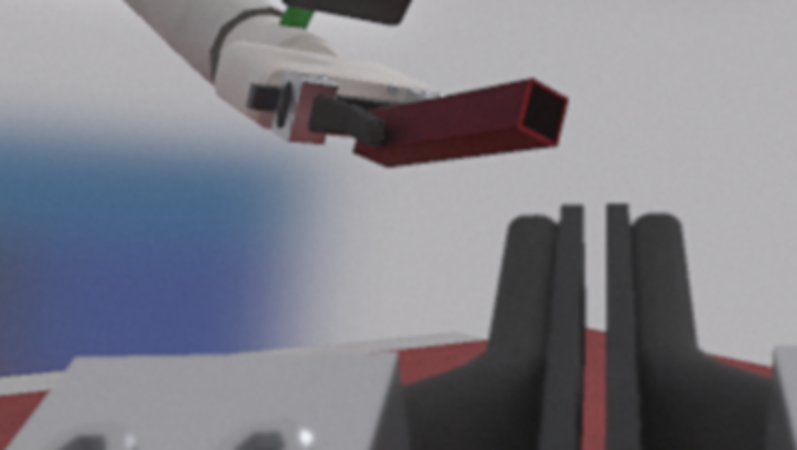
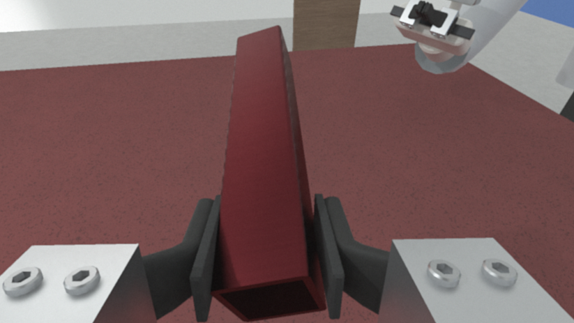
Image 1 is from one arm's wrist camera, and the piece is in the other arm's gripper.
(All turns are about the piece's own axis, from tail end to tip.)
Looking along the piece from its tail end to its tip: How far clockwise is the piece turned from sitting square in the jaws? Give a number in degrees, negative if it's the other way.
-16

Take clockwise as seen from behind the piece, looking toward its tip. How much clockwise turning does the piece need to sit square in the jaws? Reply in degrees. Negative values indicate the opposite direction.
16
